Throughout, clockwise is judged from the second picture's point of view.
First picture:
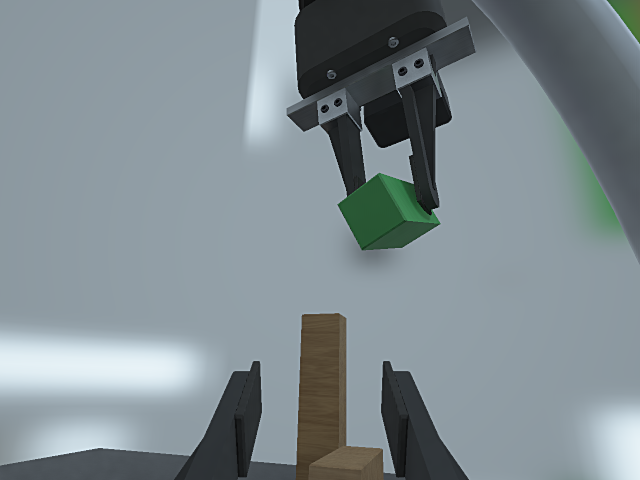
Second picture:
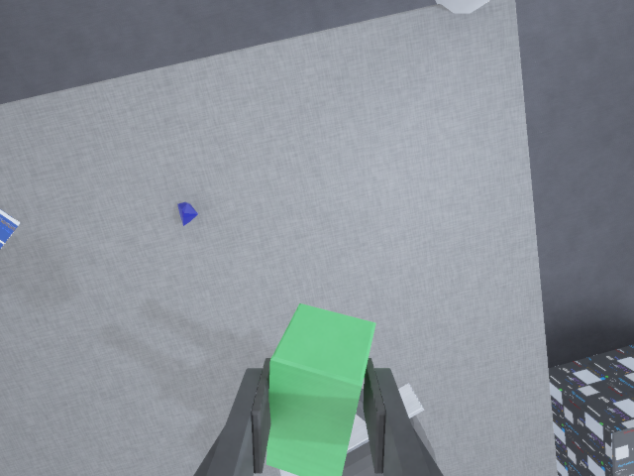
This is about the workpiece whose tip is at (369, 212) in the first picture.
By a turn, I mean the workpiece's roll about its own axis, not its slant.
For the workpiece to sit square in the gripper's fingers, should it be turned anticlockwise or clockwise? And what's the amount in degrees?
16 degrees anticlockwise
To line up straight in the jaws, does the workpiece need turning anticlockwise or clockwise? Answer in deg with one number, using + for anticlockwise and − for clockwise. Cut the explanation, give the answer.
16
